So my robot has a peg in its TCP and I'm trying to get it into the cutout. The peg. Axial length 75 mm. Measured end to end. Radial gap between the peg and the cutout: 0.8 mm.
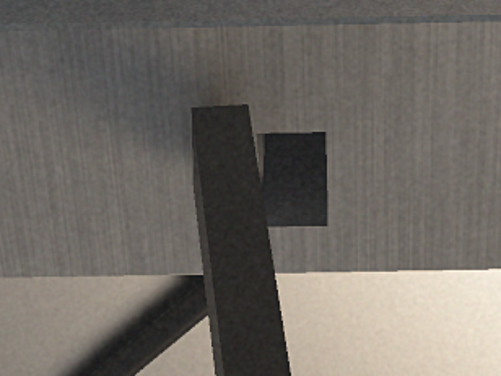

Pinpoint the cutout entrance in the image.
(292,180)
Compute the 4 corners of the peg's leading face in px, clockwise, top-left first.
(195,107), (243,105), (243,178), (196,181)
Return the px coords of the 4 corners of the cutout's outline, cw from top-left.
(256,133), (326,131), (328,225), (261,227)
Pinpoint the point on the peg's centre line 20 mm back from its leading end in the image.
(237,274)
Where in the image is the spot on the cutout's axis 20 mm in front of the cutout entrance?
(291,295)
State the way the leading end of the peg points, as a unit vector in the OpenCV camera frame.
[-0.13, -0.68, 0.73]
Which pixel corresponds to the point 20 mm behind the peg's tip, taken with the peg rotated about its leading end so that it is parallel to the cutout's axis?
(211,258)
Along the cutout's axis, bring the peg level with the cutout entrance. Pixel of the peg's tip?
(220,133)
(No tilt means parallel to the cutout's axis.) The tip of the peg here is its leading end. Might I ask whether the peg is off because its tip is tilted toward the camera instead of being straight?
Yes
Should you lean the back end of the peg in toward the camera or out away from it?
toward
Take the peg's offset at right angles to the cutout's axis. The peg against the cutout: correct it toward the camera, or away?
away
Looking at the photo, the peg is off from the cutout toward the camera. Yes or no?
Yes
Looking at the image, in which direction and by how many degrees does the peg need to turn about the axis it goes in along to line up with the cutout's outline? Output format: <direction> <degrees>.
counterclockwise 3
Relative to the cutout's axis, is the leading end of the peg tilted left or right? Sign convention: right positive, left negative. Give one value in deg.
-8
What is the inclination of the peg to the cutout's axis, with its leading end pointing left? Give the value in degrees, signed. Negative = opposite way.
8
